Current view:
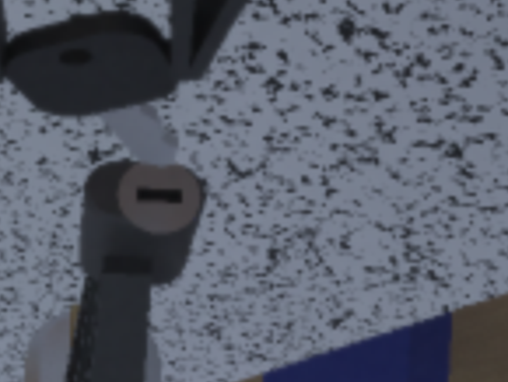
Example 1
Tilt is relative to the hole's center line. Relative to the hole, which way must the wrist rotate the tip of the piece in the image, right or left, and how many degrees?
Left, 22 degrees
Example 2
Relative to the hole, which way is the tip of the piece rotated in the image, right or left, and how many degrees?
Right, 22 degrees
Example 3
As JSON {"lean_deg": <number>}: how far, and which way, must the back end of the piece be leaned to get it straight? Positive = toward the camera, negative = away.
{"lean_deg": -10}
